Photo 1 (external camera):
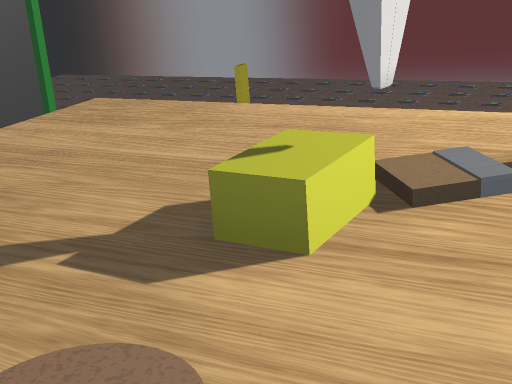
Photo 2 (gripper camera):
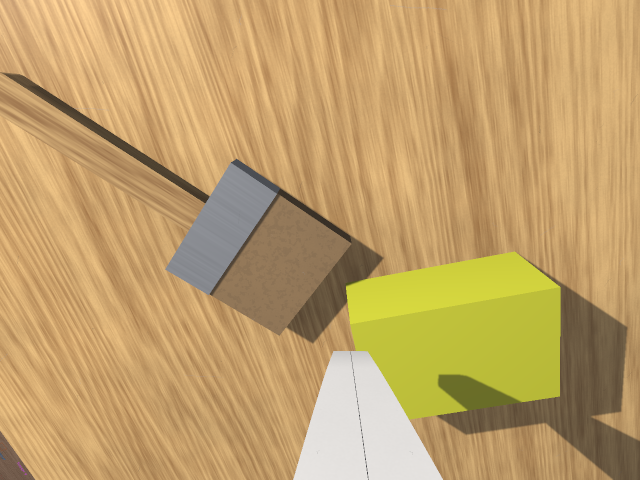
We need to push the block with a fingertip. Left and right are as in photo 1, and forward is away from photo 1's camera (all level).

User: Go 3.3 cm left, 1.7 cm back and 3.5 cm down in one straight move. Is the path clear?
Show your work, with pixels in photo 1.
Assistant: Path of the gripper's tip: (382, 87) to (332, 155)
Height above the table: 7.2 cm to 3.7 cm
After 4.4 cm, a finger hits the block at (342, 145).
Answer: No
